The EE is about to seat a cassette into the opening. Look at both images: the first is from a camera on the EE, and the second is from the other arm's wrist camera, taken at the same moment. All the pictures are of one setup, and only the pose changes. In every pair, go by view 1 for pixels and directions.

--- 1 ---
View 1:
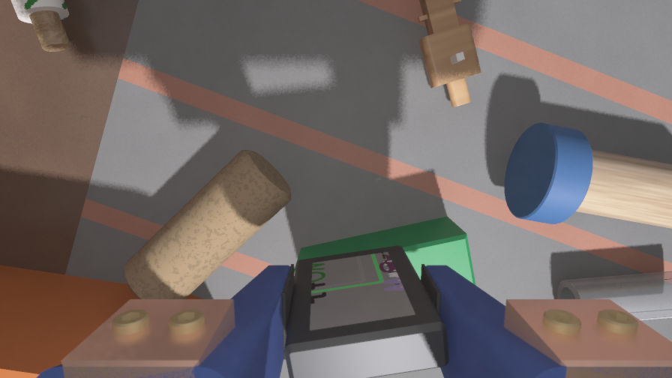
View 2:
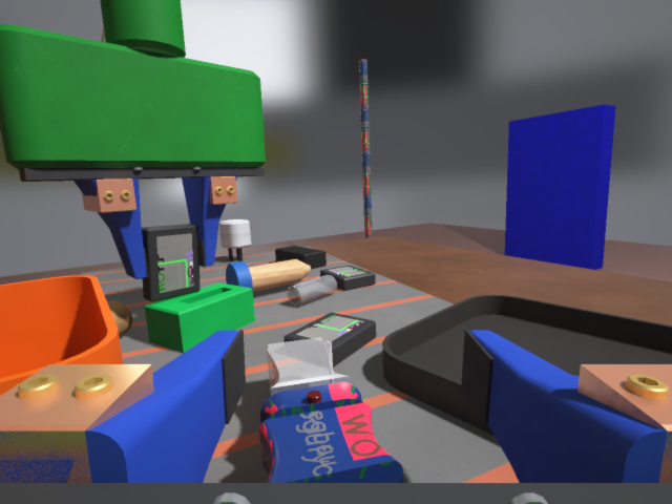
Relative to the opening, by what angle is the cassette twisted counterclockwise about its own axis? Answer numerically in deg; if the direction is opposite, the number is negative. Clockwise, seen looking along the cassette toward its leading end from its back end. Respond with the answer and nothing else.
-5
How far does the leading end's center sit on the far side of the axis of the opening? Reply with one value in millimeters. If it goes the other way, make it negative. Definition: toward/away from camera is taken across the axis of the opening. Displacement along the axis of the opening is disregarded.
-17.0

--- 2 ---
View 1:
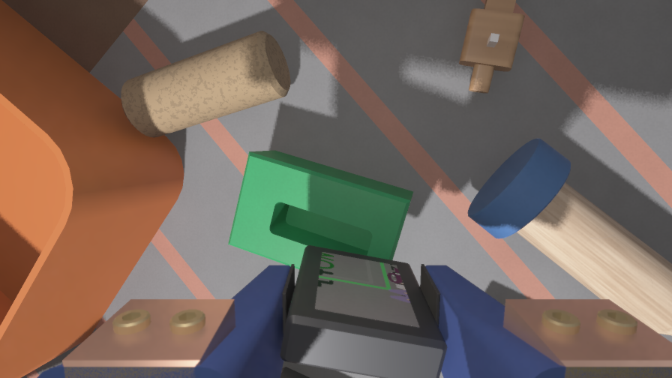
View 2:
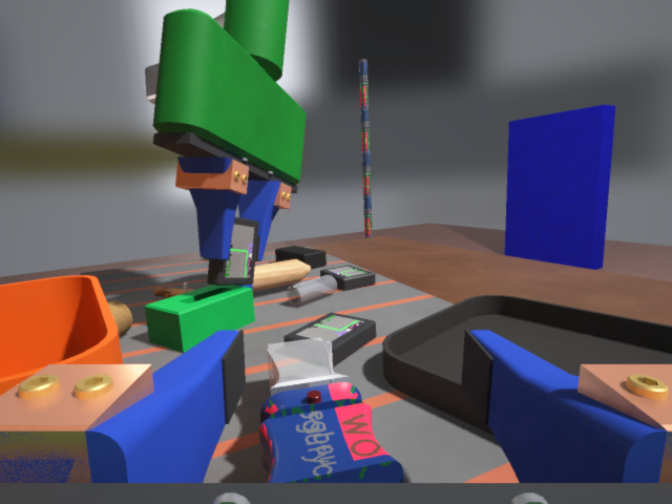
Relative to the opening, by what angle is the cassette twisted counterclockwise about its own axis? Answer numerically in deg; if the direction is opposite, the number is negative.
+4
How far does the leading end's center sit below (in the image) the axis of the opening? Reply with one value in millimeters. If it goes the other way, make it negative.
+10.3
